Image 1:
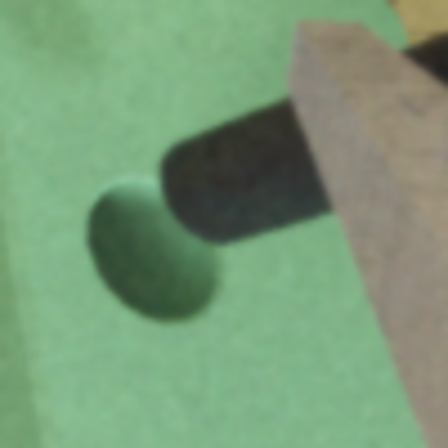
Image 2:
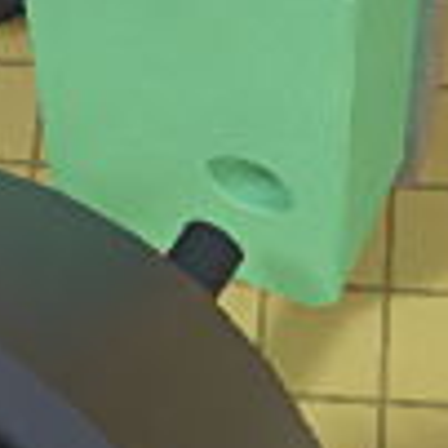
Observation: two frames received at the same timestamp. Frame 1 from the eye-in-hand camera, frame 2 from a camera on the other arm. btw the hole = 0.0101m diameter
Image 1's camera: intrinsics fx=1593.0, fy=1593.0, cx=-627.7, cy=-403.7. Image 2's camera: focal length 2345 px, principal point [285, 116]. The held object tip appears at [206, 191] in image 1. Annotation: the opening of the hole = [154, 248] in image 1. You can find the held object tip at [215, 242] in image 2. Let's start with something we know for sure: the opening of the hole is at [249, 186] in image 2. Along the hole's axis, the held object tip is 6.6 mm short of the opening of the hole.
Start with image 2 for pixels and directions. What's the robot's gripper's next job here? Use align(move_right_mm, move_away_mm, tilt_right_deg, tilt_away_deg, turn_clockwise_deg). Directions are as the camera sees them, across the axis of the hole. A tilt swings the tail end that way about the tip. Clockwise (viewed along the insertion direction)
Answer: align(0.6, -3.1, 6, -2, 0)
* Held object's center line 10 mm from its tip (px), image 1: [297, 158]
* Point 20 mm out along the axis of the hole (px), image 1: [301, 187]
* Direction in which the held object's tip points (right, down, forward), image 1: [-0.19, 0.53, 0.83]
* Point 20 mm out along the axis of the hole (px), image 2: [176, 332]
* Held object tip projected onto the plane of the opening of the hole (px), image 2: [238, 195]
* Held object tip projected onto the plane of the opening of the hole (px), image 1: [162, 211]

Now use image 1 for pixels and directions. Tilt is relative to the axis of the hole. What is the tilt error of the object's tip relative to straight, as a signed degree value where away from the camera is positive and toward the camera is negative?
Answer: -6°

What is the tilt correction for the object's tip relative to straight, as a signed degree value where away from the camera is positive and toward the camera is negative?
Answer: +6°
